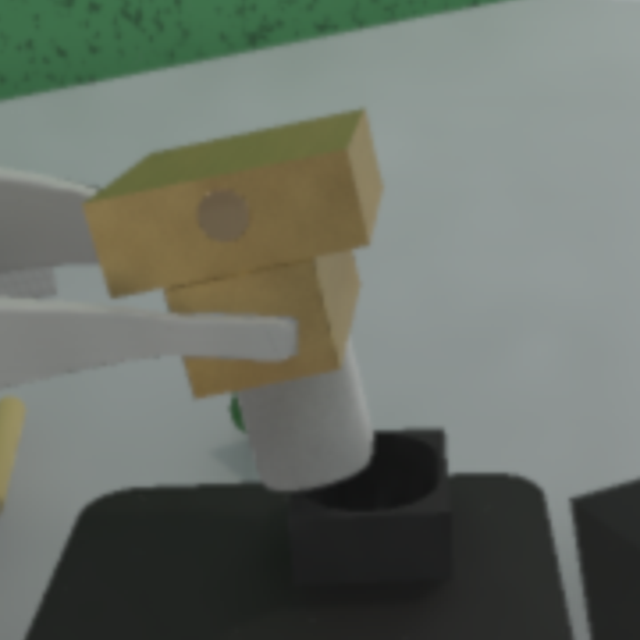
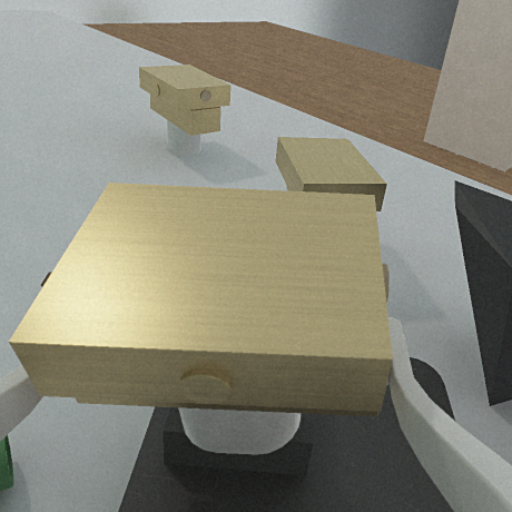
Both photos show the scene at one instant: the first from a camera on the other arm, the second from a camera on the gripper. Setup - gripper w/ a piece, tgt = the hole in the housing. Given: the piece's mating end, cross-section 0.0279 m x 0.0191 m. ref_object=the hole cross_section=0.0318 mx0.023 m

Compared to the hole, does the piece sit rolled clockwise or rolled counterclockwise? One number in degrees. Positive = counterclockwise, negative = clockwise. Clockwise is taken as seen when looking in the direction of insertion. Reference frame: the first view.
-1
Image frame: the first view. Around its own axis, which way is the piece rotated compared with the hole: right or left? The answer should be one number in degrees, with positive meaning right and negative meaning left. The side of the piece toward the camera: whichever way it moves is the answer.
-1
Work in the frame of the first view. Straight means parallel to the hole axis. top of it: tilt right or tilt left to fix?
right
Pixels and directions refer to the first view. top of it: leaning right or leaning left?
left
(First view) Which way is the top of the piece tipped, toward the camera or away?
away
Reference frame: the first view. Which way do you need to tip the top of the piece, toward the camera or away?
toward
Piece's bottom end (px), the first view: (318, 460)
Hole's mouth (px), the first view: (371, 470)
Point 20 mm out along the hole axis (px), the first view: (364, 360)
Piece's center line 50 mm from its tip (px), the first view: (242, 167)
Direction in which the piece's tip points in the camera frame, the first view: [0.19, 0.92, 0.35]
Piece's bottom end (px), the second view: (242, 414)
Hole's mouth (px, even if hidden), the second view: (246, 391)
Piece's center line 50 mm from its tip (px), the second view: (226, 266)
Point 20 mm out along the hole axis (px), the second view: (251, 333)
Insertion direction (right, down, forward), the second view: [-0.13, 0.87, 0.47]
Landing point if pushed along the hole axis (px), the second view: (242, 421)
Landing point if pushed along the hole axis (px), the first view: (319, 473)
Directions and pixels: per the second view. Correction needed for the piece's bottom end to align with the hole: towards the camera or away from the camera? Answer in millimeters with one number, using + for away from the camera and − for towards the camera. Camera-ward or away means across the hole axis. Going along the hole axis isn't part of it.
9
